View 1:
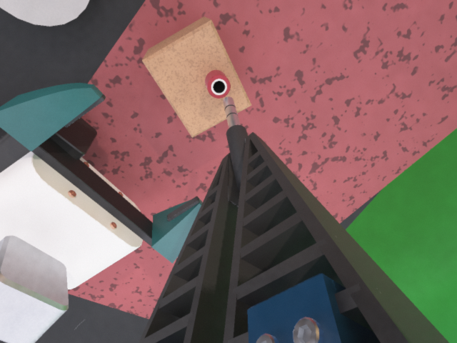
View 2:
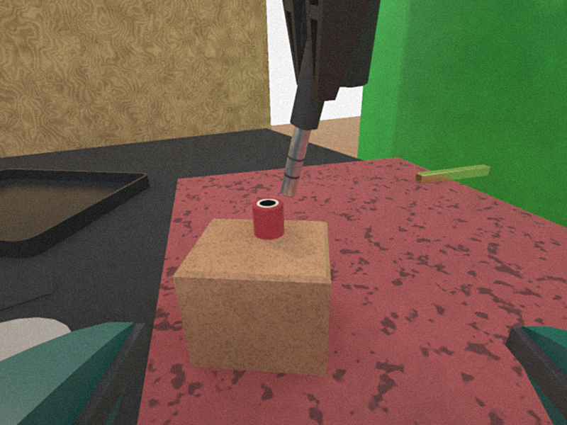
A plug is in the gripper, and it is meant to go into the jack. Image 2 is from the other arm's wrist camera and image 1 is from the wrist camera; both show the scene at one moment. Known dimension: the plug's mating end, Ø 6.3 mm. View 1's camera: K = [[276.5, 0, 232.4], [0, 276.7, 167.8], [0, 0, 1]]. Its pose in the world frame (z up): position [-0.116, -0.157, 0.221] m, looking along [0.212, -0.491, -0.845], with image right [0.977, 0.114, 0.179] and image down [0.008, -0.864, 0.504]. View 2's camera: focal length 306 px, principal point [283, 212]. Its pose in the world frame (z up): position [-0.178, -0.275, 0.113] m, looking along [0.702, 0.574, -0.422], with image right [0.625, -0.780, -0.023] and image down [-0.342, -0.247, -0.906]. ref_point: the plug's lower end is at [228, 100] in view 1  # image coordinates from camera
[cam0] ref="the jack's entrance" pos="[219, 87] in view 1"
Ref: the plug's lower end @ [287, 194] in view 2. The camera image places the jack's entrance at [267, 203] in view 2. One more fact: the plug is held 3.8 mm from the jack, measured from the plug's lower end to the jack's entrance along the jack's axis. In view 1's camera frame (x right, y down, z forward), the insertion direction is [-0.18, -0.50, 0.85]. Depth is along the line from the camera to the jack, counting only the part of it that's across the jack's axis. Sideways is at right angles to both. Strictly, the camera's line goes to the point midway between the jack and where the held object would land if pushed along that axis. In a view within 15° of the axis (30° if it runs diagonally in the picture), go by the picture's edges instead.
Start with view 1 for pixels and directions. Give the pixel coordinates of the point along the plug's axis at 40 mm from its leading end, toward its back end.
[239, 146]
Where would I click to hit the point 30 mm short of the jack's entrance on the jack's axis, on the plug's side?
[227, 102]
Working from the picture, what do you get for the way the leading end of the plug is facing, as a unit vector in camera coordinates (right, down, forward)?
[-0.15, -0.72, 0.68]
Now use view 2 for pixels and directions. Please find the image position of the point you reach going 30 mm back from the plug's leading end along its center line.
[303, 124]
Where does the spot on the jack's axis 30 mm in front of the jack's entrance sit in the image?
[264, 130]
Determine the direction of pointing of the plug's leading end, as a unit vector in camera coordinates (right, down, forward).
[-0.19, 0.81, 0.55]
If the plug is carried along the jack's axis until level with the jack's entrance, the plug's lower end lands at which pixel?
[287, 202]
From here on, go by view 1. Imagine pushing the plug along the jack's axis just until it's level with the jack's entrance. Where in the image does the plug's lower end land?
[227, 98]
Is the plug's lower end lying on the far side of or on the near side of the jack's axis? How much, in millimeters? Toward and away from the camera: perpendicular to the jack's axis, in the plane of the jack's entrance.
far side, 8 mm
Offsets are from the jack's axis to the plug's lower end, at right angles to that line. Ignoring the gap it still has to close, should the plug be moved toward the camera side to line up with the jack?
Yes
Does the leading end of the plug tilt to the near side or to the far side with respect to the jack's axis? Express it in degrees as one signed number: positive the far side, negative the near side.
-13.3
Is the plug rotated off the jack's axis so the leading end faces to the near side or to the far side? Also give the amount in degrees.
near side, 13.3 degrees
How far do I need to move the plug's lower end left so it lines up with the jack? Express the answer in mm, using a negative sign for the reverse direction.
1
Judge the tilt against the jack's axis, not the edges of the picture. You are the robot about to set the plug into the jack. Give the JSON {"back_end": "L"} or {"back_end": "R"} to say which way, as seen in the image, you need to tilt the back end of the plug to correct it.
{"back_end": "R"}
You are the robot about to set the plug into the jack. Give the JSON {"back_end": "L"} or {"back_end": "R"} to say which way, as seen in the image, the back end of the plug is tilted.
{"back_end": "L"}
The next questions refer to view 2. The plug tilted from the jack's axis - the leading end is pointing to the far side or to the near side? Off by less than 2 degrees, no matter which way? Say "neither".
far side
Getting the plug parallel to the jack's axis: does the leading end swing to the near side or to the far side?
near side
